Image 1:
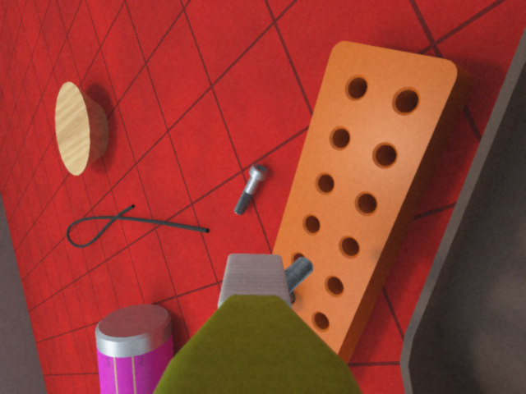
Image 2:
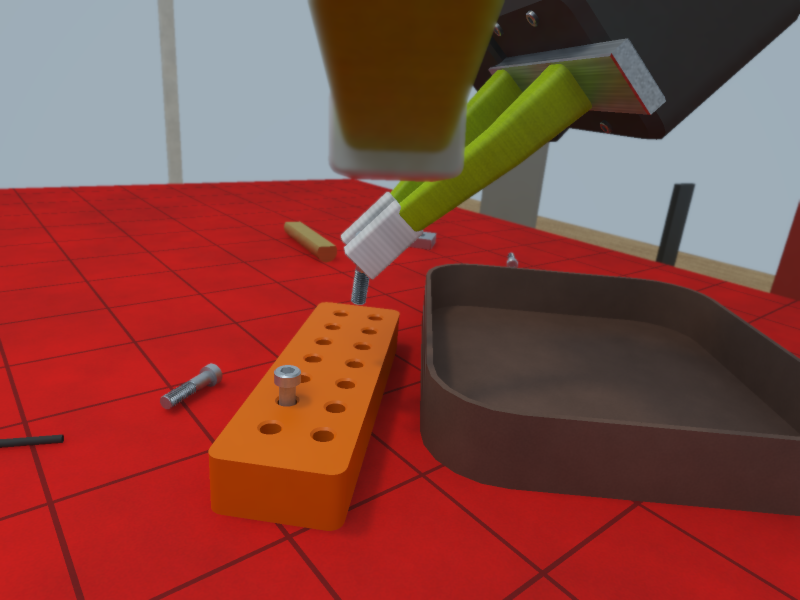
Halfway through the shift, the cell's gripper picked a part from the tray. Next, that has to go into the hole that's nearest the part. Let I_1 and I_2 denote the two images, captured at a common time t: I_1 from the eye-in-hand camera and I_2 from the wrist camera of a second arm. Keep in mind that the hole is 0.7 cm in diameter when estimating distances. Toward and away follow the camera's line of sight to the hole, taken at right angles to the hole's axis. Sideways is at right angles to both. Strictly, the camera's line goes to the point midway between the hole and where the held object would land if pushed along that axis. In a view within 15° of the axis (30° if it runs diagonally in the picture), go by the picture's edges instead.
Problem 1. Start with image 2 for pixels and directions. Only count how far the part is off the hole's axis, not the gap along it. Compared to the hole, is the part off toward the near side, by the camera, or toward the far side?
Toward the far side, 1 mm.
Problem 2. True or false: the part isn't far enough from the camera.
False
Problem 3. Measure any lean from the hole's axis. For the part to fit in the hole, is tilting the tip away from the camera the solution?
No
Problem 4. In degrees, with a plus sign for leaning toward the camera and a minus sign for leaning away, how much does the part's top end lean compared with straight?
+12°
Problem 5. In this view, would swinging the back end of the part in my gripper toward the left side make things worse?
No
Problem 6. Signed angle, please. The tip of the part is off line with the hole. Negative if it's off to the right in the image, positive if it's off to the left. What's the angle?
5°
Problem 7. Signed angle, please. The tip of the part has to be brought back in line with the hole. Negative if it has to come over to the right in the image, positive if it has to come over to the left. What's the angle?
-5°
